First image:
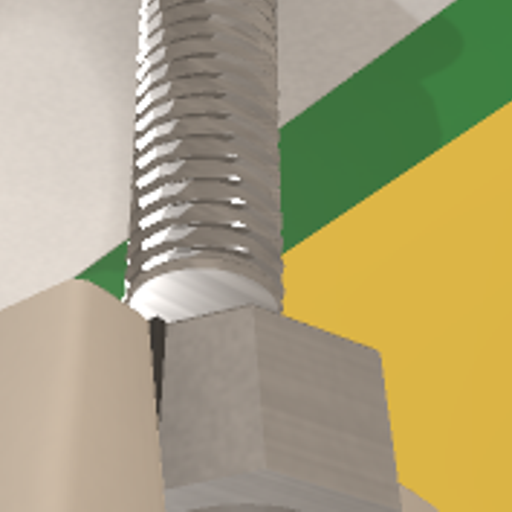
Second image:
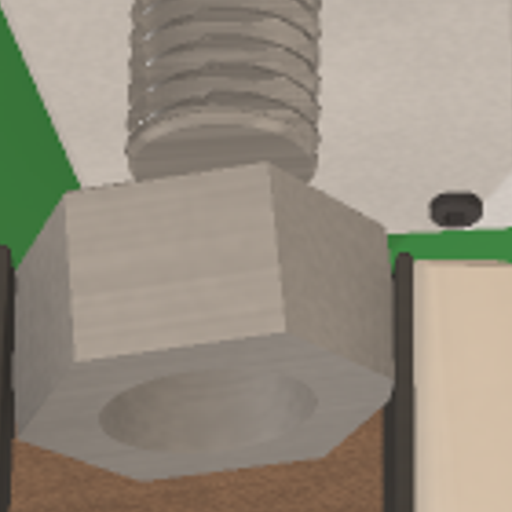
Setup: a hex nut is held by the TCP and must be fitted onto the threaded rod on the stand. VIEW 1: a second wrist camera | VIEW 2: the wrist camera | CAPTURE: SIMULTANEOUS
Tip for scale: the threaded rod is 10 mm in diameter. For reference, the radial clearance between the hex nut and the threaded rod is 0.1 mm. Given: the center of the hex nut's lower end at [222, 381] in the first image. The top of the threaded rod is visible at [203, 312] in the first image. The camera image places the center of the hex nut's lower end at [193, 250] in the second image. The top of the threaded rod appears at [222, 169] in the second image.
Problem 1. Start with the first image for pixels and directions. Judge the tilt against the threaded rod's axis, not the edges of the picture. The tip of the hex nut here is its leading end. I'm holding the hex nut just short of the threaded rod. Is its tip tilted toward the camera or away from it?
Toward the camera.

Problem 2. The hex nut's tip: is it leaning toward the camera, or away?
toward

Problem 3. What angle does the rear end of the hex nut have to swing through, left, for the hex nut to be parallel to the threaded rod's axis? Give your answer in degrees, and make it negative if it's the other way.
4

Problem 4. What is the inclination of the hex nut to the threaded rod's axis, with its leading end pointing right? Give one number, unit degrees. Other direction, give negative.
-4

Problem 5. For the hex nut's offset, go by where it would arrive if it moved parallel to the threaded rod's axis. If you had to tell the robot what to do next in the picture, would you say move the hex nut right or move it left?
I'd say move it left.
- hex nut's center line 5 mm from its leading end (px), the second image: [201, 344]
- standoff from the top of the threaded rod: 5.9 mm
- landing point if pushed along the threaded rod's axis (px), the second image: [196, 142]
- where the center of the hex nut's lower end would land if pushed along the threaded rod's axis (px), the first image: [223, 286]
